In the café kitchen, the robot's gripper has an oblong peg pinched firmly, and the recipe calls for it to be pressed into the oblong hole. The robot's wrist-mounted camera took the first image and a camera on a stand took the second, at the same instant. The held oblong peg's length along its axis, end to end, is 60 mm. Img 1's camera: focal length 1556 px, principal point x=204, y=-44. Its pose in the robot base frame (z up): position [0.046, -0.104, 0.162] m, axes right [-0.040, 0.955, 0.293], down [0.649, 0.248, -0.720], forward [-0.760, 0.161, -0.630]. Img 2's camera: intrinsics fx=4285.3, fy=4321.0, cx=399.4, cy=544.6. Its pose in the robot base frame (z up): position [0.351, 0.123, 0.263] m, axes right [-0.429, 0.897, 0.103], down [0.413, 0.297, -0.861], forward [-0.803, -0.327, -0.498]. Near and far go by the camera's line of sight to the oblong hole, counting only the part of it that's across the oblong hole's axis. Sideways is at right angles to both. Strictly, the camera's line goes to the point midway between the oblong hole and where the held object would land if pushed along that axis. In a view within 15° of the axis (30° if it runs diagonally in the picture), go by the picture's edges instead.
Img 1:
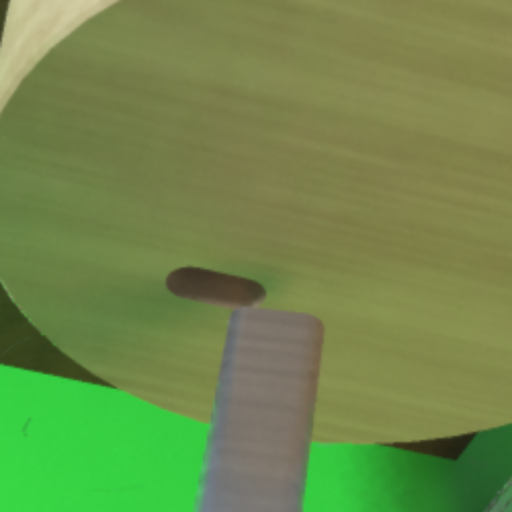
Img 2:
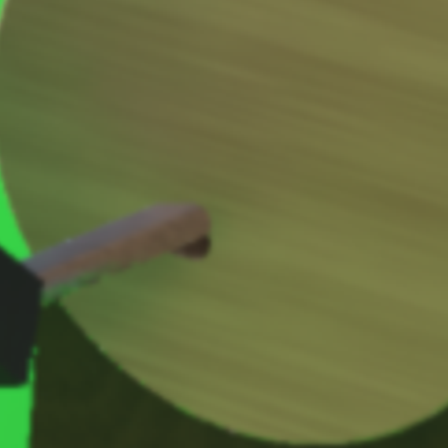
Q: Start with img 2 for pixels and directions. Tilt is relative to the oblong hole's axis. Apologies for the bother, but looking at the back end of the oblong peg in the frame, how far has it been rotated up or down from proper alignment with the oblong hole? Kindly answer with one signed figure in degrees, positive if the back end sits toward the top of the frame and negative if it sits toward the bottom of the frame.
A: +9°

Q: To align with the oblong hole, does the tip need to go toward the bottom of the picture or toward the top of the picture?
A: down

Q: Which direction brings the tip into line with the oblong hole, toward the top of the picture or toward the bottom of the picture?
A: down
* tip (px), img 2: x=179, y=220
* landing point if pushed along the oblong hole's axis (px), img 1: x=277, y=261
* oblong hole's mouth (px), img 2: x=172, y=234

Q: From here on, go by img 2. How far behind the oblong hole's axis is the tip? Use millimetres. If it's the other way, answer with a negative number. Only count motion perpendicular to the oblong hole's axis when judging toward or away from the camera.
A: -7
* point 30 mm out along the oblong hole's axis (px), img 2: x=42, y=332
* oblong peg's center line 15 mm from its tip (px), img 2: x=99, y=253
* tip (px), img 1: x=276, y=324

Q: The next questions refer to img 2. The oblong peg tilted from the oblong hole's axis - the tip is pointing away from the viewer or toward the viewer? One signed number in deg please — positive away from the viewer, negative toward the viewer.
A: -2

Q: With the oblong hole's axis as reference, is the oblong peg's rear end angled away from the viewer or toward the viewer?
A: away
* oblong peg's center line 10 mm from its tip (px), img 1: x=263, y=413
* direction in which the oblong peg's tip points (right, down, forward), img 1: [0.15, -0.55, 0.82]
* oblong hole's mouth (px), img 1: x=216, y=288
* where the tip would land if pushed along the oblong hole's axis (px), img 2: x=209, y=198

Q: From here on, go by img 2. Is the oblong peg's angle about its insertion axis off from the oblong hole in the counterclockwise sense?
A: Yes.

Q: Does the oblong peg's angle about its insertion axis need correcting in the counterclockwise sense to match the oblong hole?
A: No.
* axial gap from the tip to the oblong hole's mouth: 7 mm
